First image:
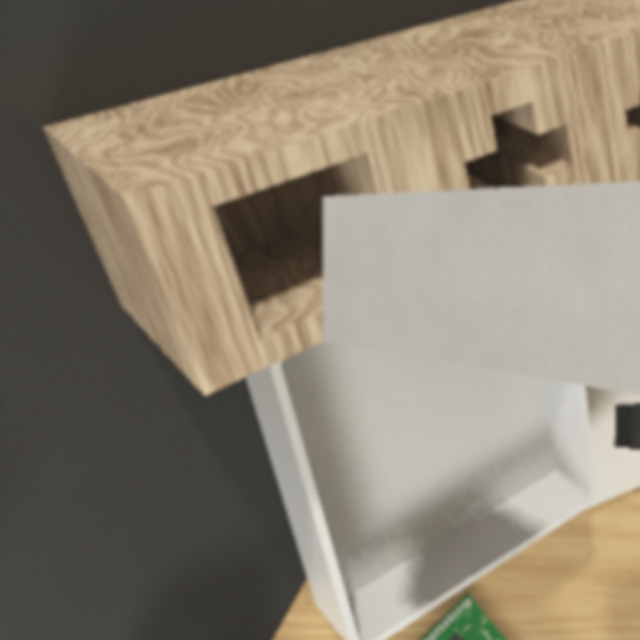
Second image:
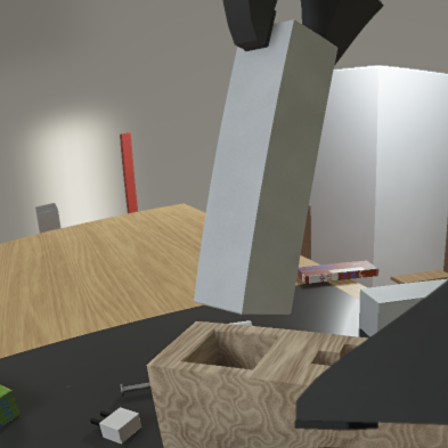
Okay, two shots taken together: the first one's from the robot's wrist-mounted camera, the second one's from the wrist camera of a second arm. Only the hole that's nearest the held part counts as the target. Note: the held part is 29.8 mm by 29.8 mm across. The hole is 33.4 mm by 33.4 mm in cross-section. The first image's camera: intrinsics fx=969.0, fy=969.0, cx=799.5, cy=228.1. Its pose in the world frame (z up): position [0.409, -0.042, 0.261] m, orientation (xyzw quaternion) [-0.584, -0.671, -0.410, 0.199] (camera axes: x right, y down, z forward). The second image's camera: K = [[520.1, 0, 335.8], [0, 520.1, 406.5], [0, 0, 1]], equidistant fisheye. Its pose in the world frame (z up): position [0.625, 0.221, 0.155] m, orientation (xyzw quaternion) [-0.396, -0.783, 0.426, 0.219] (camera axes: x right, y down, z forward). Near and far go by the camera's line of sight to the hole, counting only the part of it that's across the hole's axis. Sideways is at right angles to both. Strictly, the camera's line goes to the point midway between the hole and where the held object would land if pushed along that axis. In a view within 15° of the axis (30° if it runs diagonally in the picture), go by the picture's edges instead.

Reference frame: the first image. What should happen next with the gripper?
Swing the held part's back end 14° down in the image and 13° farther from the camera, pivoting on its tip. Twist it 23° counterclockwise, as seen from its back end. Shift the held part 6 mm down in the image and 5 mm closer to the camera. Then push it straight in.

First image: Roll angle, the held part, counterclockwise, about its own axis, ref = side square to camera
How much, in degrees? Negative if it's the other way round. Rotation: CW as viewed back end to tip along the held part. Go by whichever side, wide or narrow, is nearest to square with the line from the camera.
5

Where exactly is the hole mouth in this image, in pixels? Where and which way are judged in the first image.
(316, 245)

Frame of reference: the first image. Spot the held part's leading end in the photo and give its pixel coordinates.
(391, 266)

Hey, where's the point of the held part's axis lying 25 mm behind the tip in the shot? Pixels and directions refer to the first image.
(452, 269)

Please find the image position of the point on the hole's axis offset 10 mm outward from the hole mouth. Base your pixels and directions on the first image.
(337, 260)

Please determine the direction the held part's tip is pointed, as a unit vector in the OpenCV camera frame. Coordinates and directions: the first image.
[-0.76, 0.00, 0.65]

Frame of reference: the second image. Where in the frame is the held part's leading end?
(242, 308)

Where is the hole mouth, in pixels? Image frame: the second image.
(231, 347)

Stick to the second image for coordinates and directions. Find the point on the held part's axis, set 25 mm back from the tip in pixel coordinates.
(250, 250)

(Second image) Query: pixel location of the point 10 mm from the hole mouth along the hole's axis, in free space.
(229, 327)

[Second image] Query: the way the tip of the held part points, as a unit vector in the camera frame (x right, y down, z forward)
[-0.17, 0.95, 0.28]

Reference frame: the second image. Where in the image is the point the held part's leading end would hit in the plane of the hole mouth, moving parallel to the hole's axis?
(245, 350)

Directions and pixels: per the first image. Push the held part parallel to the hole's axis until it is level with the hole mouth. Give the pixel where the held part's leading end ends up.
(348, 236)
